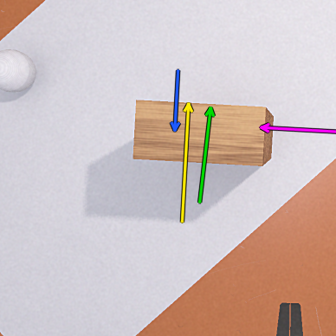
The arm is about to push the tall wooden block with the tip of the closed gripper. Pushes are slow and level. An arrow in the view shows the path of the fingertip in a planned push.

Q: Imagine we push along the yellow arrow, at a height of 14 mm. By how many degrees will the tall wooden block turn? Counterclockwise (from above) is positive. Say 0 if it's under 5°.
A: -32

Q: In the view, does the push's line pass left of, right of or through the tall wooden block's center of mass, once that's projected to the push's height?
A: Left of it

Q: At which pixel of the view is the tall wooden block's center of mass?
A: (215, 134)

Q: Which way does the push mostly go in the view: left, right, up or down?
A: up

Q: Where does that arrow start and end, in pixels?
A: From (182, 221) to (188, 104)
